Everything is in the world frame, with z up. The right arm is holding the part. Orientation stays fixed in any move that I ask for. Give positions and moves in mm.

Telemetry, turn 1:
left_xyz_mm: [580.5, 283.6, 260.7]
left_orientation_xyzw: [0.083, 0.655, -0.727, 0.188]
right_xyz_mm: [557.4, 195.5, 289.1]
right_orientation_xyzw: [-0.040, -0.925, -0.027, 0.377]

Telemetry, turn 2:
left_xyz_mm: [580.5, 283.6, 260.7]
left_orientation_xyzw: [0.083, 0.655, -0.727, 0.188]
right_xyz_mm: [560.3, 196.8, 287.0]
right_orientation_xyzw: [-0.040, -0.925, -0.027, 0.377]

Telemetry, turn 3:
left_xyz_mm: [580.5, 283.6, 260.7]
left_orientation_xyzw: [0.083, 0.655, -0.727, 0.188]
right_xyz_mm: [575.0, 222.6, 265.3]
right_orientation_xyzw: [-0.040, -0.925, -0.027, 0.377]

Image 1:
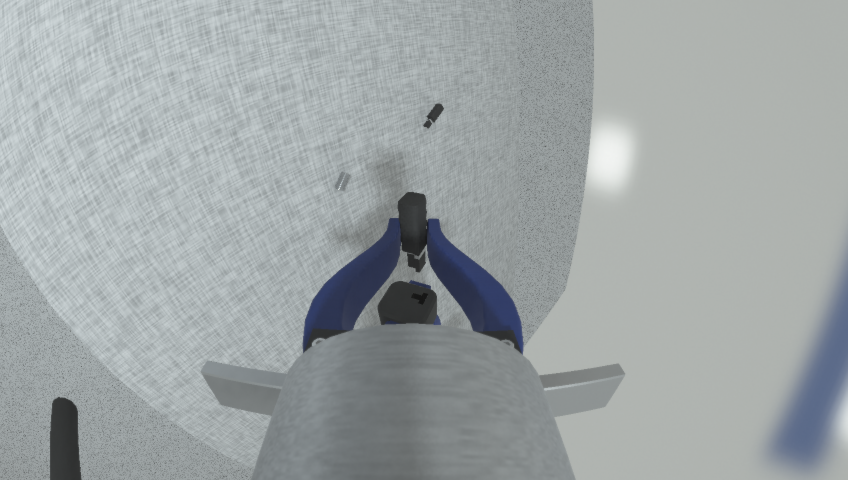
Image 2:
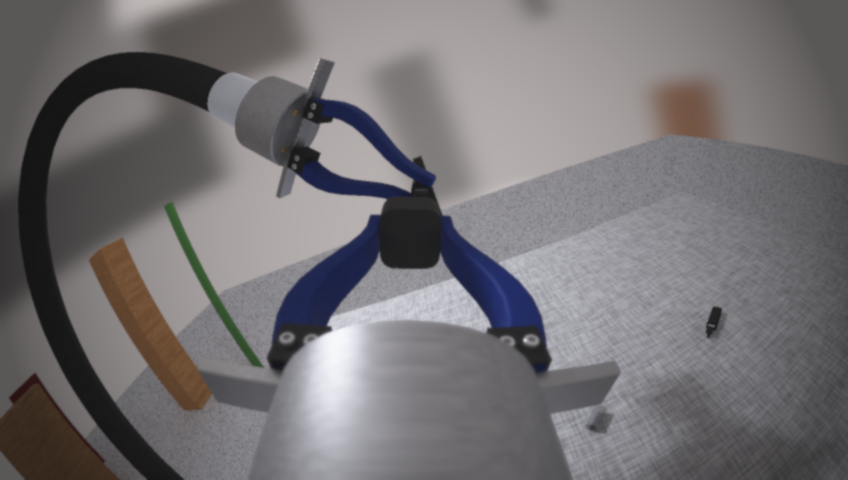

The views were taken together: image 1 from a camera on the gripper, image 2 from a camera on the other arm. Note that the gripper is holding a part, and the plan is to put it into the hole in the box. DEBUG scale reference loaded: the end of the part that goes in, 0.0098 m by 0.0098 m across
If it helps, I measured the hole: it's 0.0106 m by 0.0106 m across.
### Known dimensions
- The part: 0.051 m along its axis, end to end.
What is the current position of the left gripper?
[580.5, 283.6, 260.7]
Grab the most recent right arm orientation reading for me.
[-0.040, -0.925, -0.027, 0.377]
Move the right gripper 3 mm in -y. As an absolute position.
[575.0, 219.6, 265.3]
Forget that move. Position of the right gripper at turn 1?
[557.4, 195.5, 289.1]
